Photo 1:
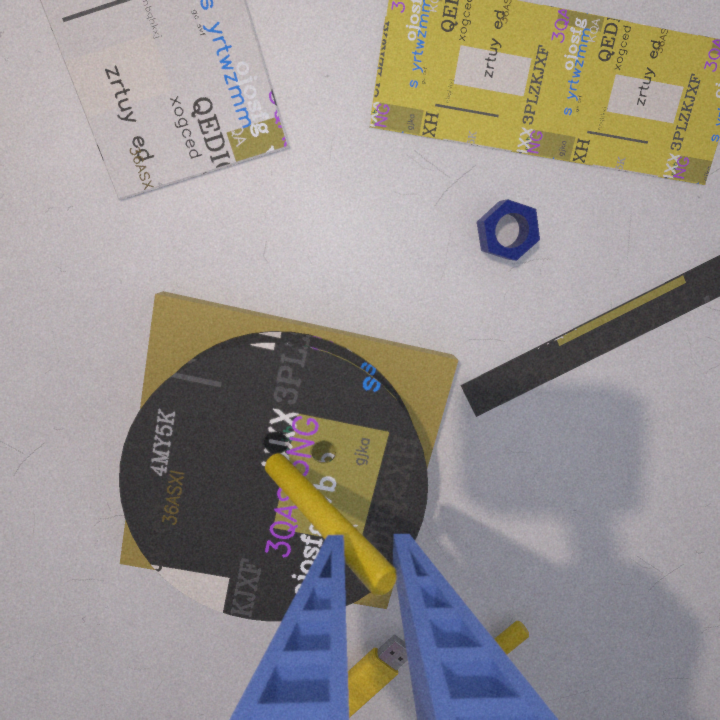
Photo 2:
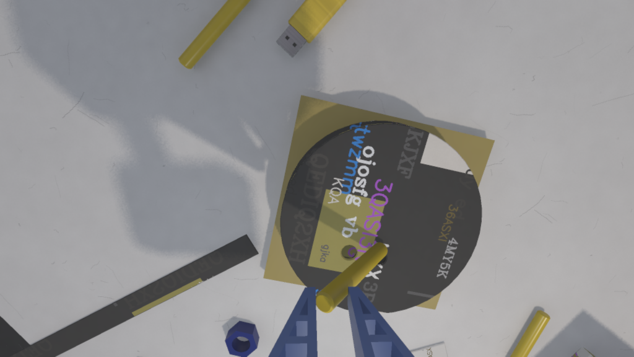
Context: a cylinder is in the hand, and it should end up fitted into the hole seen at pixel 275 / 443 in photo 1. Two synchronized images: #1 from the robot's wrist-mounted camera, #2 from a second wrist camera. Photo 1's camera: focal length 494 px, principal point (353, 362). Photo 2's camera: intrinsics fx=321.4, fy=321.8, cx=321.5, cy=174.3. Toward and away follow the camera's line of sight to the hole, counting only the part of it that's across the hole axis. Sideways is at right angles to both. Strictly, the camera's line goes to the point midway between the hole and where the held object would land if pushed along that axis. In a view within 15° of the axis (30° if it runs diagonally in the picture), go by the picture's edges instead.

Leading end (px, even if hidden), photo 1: (274, 463)
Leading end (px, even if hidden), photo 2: (380, 249)
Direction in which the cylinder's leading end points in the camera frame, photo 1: [-0.55, -0.30, 0.78]
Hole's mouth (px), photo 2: (378, 258)

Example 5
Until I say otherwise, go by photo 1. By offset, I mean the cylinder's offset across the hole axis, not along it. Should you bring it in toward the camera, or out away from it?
In toward the camera

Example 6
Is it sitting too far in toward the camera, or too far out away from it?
Too far out away from it
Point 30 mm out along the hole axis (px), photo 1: (263, 485)
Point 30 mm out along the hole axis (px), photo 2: (391, 289)
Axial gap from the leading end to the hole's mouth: 1.9 mm
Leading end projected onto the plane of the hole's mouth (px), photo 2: (380, 247)

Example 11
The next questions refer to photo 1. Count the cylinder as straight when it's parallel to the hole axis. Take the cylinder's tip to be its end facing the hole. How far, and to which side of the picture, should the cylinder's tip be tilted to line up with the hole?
31.6° to the right

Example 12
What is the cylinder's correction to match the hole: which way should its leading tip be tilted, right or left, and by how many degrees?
Right, 31.6 degrees
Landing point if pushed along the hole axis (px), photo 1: (275, 460)
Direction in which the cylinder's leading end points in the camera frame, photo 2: [0.49, -0.11, 0.86]

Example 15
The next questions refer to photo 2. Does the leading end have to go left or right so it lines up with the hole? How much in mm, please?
3.0 mm left

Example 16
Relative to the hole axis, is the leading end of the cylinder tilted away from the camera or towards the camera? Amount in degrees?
19.3° away
